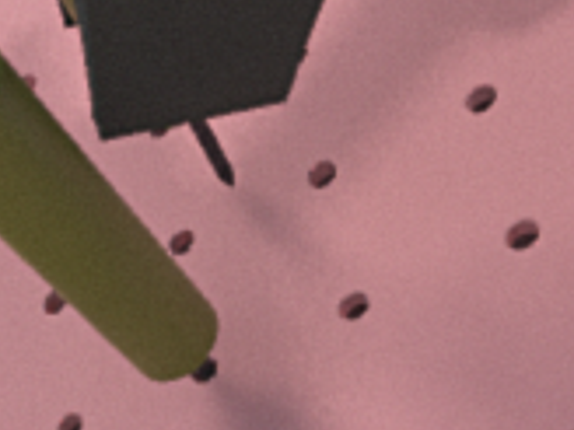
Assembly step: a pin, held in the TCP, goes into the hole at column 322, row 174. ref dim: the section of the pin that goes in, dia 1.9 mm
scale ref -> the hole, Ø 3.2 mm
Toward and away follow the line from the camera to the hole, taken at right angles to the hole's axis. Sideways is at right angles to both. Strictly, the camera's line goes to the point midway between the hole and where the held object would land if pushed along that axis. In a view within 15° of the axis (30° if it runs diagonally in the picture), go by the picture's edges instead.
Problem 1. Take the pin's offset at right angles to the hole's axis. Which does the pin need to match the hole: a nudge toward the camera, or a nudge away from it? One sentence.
It needs a nudge toward the camera.

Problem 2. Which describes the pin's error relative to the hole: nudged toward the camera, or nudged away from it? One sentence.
It's nudged away from the camera.

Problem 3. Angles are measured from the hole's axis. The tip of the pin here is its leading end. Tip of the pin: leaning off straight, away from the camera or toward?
Away

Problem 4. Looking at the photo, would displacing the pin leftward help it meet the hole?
No

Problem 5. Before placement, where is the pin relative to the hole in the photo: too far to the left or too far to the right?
It's too far to the left.

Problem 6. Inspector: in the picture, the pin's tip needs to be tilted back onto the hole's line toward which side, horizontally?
Right

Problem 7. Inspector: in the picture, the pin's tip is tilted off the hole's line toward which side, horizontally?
Left

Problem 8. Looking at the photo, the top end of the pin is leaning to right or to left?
right
